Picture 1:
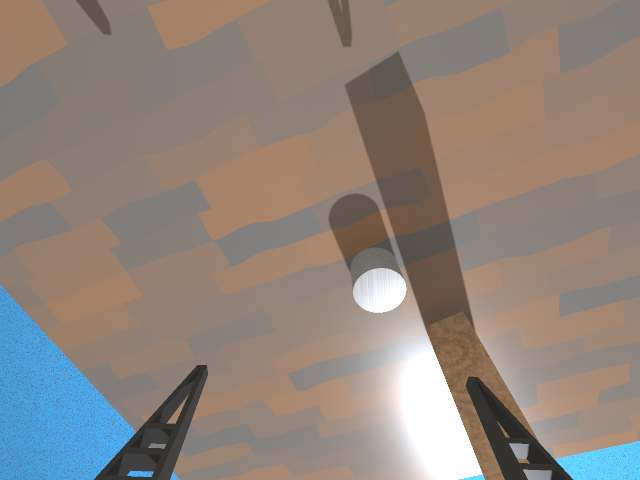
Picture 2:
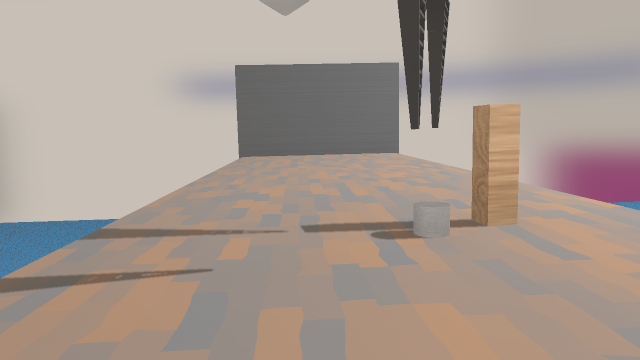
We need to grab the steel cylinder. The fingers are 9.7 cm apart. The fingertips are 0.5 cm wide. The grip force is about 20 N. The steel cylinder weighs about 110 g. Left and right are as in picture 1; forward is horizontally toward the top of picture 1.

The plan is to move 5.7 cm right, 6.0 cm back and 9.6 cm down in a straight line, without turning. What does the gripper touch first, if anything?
The tall block
